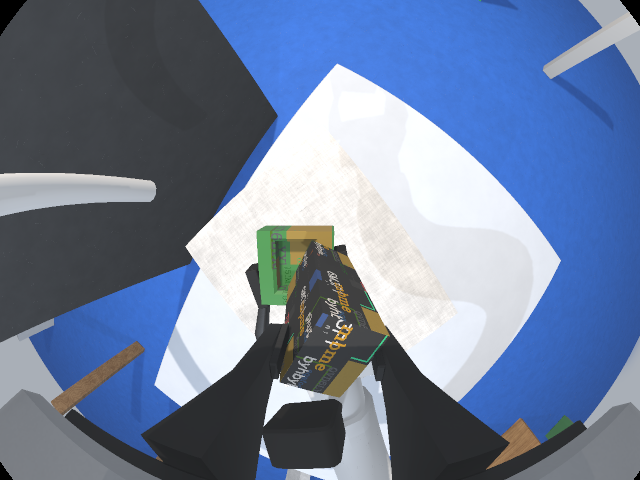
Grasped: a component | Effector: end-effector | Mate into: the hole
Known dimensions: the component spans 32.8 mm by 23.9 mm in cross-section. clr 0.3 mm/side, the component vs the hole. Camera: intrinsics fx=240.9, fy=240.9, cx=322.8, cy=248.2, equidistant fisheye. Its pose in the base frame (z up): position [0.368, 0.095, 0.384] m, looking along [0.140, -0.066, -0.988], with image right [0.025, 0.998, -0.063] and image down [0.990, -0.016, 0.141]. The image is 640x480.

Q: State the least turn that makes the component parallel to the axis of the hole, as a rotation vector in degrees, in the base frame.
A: [6, -4, -1]

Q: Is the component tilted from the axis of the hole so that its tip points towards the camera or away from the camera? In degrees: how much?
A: towards, 1.8 degrees

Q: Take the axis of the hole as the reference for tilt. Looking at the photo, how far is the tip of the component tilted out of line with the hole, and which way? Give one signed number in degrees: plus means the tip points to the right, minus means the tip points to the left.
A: -7.4°

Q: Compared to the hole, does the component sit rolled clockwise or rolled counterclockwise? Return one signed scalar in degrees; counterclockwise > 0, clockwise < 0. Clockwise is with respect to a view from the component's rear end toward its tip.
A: -26.5

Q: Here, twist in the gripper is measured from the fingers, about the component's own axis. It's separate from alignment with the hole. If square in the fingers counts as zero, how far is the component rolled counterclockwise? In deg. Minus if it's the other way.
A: -26.7

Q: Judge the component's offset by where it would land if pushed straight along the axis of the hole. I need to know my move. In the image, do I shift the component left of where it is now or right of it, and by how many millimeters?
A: Left of it, 14.2 mm

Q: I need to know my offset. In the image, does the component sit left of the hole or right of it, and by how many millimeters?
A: Right of it, 14.2 mm

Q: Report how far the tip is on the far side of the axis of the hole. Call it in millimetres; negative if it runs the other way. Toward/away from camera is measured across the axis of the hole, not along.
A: -4.4

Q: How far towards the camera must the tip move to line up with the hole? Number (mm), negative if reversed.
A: -4.4

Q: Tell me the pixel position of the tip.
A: (317, 272)

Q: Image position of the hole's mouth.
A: (294, 268)

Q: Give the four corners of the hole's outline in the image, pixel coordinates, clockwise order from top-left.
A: (274, 241), (314, 242), (314, 292), (276, 291)

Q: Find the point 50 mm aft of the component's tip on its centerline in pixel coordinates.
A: (325, 320)

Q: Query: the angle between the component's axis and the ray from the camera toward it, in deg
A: 23.7 degrees

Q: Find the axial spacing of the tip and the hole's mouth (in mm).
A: 7.2 mm

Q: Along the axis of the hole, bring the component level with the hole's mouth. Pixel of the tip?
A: (318, 268)

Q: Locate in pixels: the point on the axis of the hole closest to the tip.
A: (292, 271)

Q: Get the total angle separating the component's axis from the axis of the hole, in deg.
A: 7.6 degrees
